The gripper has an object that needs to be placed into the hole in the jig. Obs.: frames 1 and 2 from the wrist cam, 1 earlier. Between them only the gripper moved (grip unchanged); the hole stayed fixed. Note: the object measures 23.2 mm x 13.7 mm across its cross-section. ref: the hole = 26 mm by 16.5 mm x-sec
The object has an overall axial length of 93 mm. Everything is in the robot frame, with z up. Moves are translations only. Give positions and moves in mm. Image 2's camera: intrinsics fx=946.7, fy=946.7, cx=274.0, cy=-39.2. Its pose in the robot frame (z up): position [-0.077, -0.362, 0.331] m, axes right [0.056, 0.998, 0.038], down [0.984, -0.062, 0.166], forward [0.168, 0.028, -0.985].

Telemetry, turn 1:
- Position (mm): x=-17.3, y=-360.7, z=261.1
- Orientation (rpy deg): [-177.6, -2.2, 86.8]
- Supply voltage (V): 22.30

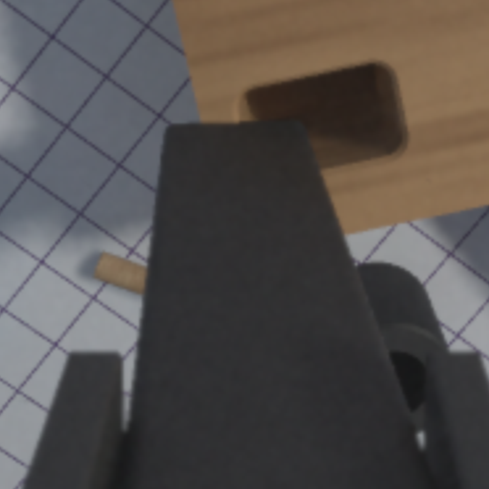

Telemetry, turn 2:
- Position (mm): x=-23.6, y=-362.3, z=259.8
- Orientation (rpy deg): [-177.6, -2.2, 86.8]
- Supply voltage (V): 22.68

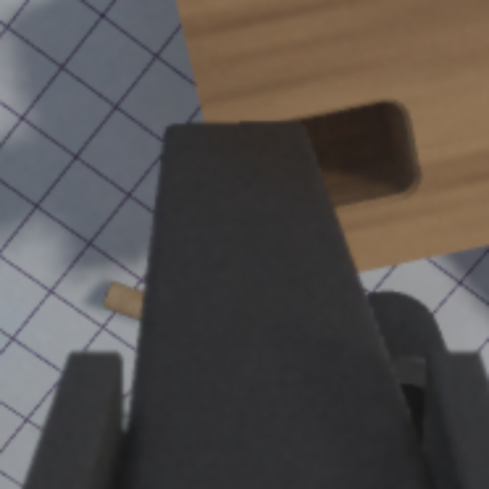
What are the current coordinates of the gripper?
x=-23.6, y=-362.3, z=259.8
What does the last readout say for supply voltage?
22.68 V
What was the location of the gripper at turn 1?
x=-17.3, y=-360.7, z=261.1
